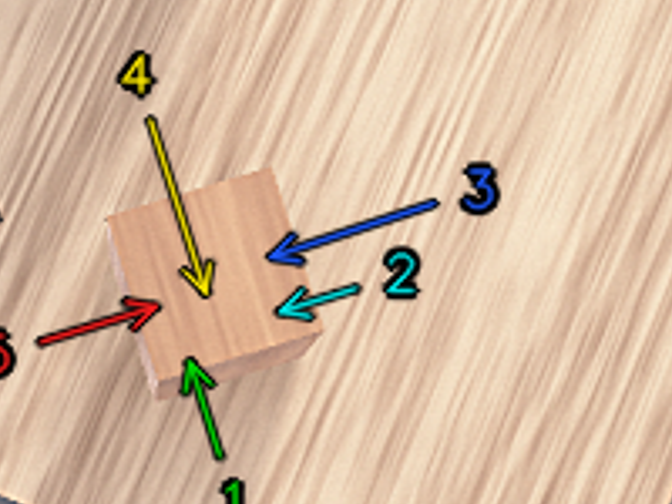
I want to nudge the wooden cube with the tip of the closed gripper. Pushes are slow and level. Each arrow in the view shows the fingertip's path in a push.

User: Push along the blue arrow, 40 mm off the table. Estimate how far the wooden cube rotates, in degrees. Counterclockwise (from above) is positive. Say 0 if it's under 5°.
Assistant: 0
